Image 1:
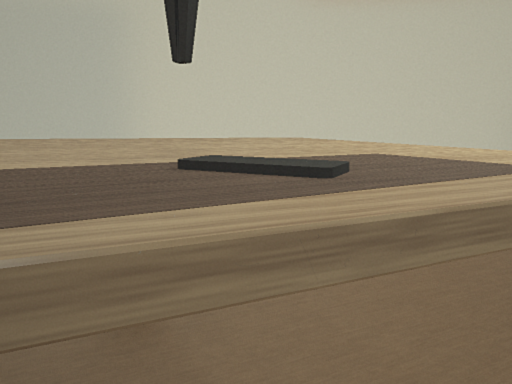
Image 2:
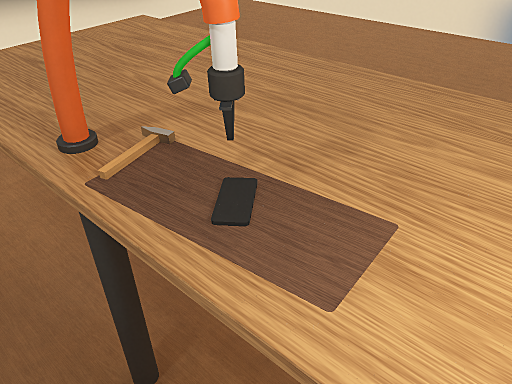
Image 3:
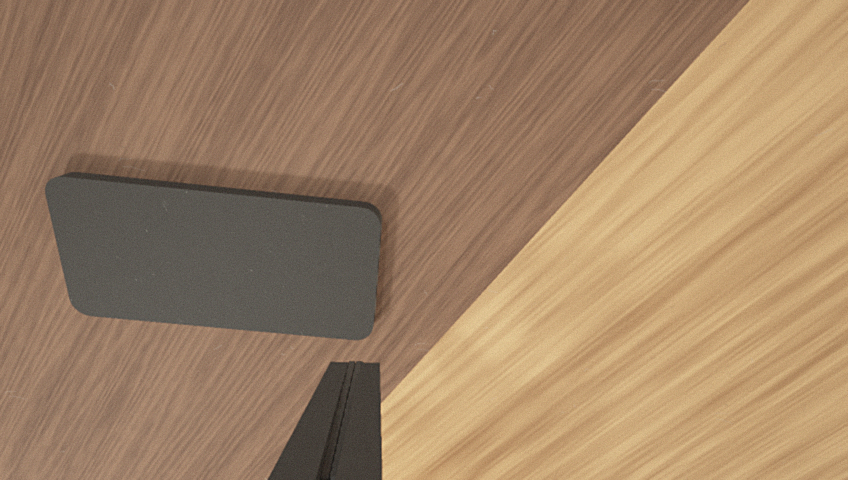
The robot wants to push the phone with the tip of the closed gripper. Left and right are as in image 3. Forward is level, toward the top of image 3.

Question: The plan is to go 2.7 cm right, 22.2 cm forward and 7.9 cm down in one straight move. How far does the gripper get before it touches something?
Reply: All the way
